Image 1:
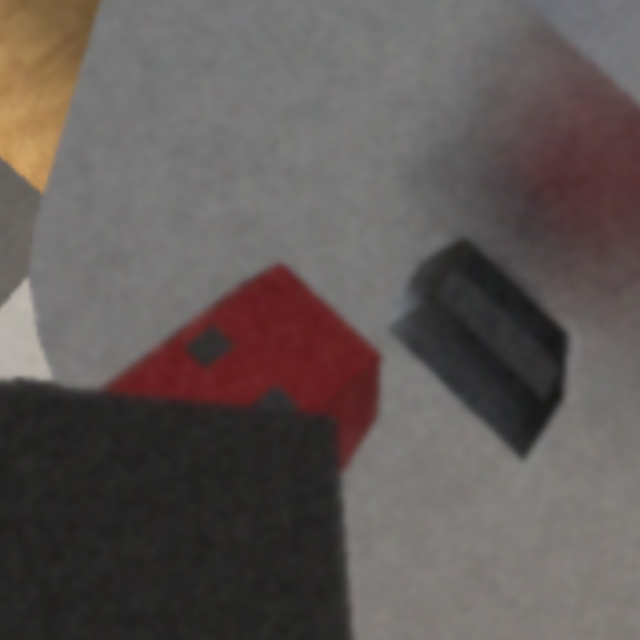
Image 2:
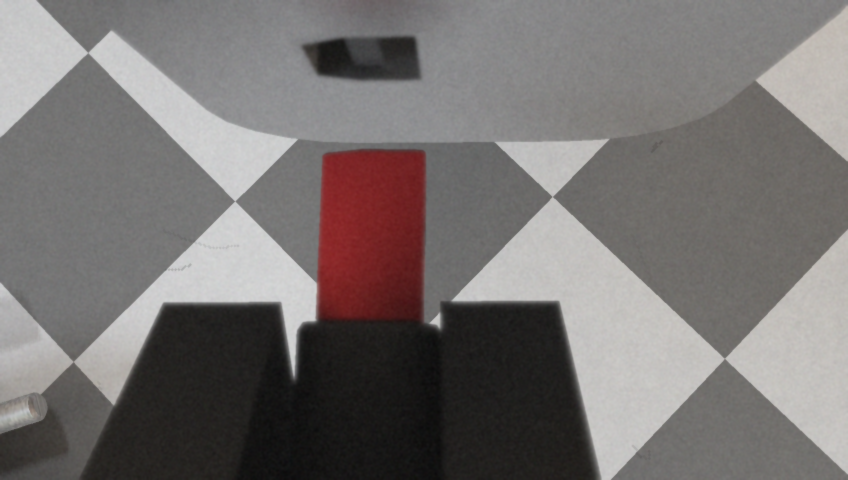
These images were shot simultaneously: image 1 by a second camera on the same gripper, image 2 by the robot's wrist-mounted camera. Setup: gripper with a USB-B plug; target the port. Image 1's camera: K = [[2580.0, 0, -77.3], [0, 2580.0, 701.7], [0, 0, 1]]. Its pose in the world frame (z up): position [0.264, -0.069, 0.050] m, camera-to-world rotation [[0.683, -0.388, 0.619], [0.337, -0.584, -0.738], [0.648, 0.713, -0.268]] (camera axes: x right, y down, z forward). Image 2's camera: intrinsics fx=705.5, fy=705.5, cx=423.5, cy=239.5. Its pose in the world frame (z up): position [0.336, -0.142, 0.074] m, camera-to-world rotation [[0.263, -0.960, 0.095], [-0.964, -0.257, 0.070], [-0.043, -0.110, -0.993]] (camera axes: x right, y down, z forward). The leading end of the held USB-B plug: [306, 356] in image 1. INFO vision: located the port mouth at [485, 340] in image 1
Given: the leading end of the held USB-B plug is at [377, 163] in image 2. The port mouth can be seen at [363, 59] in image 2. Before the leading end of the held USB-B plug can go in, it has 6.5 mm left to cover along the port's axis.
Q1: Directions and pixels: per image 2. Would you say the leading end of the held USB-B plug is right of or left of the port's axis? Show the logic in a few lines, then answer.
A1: Tip at [377, 163], port at [363, 59]
Gap along the axis ≈ 6.5 mm
Pushed straight in, it lands at [378, 79]
Its miss has a component of 14.5 px right
Scale that way ≈ 13.77 px/mm
Offset = 14.5 / 13.77 = 1.1 mm
Answer: Right

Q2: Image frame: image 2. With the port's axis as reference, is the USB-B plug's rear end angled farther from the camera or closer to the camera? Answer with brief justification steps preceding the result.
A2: If it were straight, the USB-B plug would be seen about 78° from end-on
It's seen about 75° from end-on
Its rear end leans 78 - 75 = 3° closer to the camera, so its tip points farther from the camera
Answer: Closer

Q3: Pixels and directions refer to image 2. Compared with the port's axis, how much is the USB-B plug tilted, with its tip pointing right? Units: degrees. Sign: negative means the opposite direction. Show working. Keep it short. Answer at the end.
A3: Tip at [377, 163]
20 mm back along its center line: [368, 440]
If it were straight, that would be at [373, 438]
The difference has a component of 5.1 px left
At about 14.16 px/mm, that's 5.1 / 14.16 = 0.4 mm
Its rear end leans asin(0.4 / 20) = 1° that way, so its tip points right
Answer: 1

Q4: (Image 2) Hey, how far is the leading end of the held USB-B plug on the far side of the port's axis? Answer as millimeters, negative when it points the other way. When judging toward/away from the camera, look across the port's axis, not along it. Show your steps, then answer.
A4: Image 2: tip at [377, 163], port at [363, 59]
Image 1: tip at [306, 356], port at [485, 340]
Let g be the gap along the axis, d the offset away from image 2's camera, and s the offset to the right in image 2
s ≈ 1.1 mm
In image 2 it looks 7.5 mm out along the axis: 0.94 g + 0.35 d = 7.5
In image 1 it looks -3.7 mm across the axis (down is positive): -0.99 d + 0.16 s = -3.7
Solving: g = 6.5 mm, d = 3.9 mm
Answer: 3.9

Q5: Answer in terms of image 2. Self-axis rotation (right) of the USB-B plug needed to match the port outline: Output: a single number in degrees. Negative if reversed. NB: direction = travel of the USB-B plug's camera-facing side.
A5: -2

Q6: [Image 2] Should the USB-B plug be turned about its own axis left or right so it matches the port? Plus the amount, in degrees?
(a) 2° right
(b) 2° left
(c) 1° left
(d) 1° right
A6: b
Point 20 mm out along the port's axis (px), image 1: [141, 585]
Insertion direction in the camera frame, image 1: [0.75, -0.53, 0.41]
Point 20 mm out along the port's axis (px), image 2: [359, 348]
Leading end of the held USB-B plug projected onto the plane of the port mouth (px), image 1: [412, 283]
